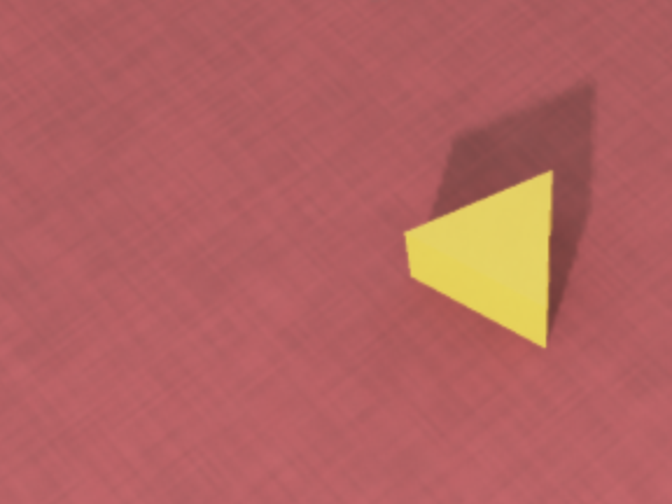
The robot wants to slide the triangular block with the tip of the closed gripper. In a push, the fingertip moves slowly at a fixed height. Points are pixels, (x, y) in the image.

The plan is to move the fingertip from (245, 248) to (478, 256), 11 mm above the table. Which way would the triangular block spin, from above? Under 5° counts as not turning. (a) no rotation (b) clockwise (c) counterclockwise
a

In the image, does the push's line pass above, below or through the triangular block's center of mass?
Through it

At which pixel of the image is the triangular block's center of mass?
(502, 258)

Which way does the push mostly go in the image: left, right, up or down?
right
